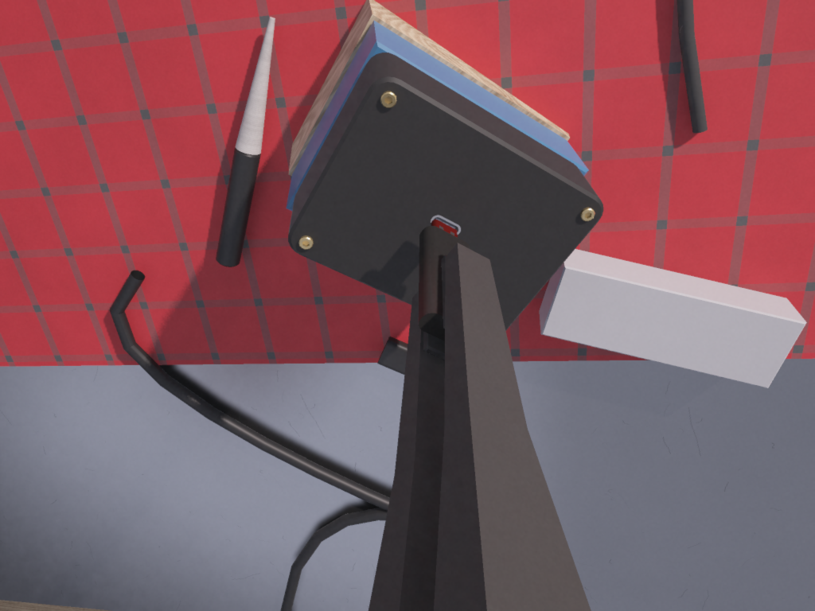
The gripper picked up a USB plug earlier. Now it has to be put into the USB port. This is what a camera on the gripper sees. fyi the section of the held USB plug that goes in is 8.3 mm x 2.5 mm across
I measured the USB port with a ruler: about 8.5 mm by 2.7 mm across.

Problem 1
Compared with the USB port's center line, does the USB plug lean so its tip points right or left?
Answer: Right

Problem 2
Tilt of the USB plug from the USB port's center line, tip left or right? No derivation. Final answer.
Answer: Right

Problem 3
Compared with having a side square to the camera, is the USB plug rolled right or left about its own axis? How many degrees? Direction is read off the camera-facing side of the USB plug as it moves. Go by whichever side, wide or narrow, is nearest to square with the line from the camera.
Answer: 35.3 degrees right

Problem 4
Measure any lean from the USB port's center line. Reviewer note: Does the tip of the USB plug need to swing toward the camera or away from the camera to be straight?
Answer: The tip needs to swing 3.8° away from the camera.

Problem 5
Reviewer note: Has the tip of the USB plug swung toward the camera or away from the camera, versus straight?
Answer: The tip has swung 3.8° toward the camera.

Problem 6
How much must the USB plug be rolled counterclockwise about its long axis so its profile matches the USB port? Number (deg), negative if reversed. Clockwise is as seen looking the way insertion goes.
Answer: 0.0

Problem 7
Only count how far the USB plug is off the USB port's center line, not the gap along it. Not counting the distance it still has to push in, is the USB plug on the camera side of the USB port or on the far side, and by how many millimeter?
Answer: On the camera side, 3 mm.

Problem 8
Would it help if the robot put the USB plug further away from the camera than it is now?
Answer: Yes
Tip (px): [444, 227]
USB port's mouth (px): [445, 225]
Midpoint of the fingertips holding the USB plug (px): [449, 275]
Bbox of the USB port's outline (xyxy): [432, 217, 458, 233]
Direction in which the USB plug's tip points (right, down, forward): [0.02, -0.66, 0.75]
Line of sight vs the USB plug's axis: 34.0 degrees

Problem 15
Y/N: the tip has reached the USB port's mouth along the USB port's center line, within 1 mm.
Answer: No
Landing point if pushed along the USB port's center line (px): [441, 216]
